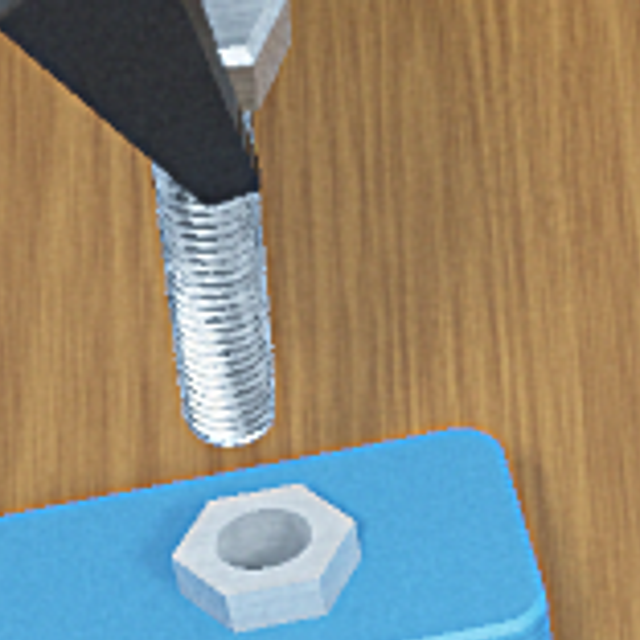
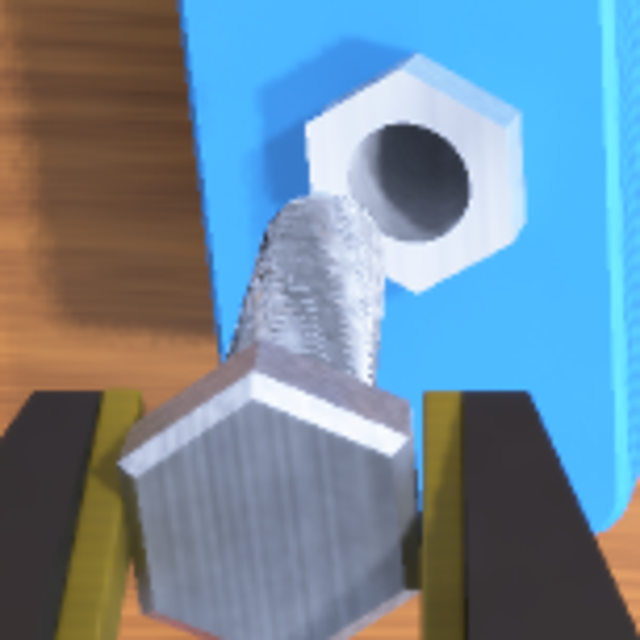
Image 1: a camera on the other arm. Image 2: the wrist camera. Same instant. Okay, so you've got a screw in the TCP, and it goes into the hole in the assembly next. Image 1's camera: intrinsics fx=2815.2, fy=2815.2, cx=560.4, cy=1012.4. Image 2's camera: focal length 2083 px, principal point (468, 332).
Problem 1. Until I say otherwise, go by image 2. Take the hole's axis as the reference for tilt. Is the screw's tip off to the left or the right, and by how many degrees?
The left, 15°

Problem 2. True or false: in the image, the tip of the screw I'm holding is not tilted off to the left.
False

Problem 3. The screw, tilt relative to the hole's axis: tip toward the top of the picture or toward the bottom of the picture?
Down

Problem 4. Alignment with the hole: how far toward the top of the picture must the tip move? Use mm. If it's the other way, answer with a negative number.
0.8
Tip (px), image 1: (229, 412)
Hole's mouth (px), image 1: (263, 538)
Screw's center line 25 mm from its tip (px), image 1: (212, 240)
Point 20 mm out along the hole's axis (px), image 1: (228, 382)
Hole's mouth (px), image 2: (408, 183)
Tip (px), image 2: (323, 251)
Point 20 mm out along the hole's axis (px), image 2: (335, 271)
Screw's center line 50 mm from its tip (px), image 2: (277, 501)
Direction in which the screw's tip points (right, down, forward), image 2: [-0.01, -0.32, 0.95]
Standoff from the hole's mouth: 14.7 mm
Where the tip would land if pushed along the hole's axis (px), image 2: (377, 189)
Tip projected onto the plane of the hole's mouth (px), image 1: (254, 524)

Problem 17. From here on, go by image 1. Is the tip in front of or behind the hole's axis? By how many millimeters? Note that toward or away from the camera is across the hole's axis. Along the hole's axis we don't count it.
Behind, 2.8 mm

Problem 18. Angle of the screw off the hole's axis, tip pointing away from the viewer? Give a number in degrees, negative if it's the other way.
16

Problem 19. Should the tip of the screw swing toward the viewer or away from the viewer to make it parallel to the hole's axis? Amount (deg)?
Toward, 16°

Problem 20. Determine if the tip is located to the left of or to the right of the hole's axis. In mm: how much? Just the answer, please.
Left, 0.5 mm

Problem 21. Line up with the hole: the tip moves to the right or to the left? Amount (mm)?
Right, 0.5 mm
